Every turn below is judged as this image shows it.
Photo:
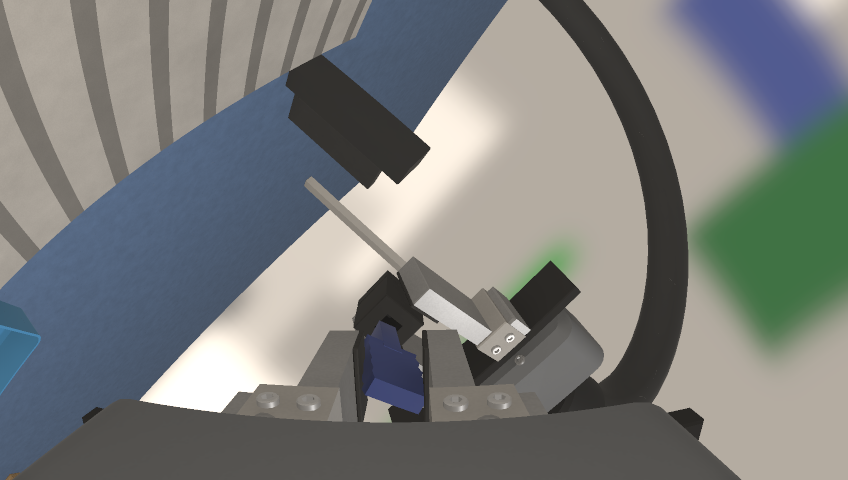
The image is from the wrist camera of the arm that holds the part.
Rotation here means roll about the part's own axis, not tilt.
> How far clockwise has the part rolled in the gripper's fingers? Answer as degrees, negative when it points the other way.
29.7
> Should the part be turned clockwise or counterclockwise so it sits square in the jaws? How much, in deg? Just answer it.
counterclockwise, 29.7°
